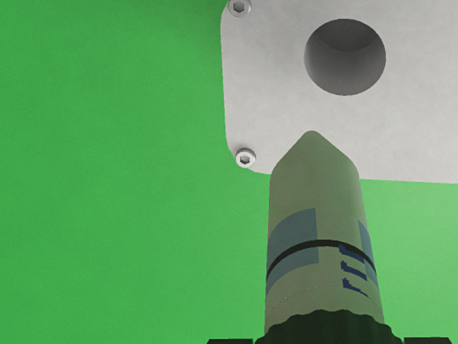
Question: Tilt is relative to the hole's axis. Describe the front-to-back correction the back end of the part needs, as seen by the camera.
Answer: Leaning toward the camera

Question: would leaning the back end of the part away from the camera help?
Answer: no

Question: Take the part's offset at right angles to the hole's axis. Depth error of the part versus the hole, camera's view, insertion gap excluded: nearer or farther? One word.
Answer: farther

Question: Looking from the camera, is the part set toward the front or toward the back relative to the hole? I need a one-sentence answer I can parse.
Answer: It is set toward the back.

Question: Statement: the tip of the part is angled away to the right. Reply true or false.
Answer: false

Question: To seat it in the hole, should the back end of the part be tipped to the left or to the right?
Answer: left

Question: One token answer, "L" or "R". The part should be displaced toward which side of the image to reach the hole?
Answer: R
